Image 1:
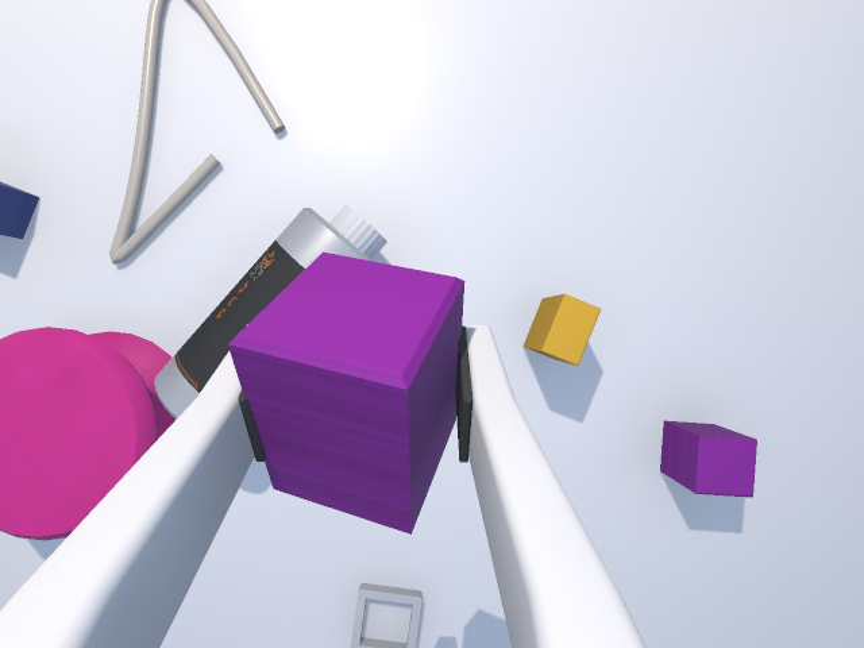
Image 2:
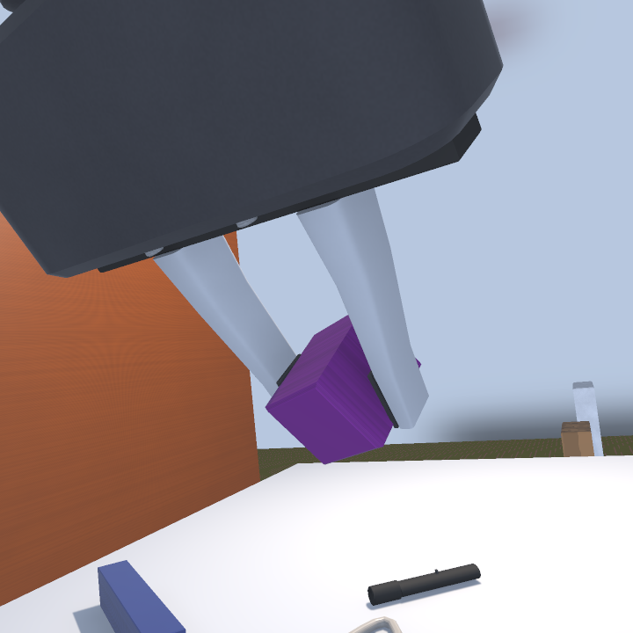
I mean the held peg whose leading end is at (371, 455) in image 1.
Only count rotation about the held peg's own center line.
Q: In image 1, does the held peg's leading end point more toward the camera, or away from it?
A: away
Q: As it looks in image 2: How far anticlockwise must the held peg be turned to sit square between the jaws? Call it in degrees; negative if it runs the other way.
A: -19
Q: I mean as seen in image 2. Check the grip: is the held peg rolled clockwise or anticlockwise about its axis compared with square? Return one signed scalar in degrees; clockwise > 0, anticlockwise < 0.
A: -19
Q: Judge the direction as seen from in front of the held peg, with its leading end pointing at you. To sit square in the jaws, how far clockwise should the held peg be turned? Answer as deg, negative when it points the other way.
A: 19
